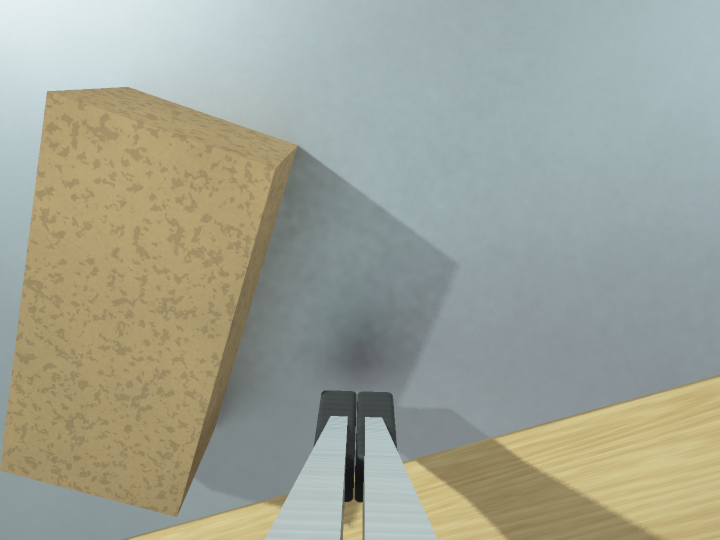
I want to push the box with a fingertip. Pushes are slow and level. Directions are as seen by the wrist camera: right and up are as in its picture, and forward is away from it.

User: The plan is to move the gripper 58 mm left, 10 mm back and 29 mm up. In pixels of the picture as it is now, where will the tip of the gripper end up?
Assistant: [135, 312]

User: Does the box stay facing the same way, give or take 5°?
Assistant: No
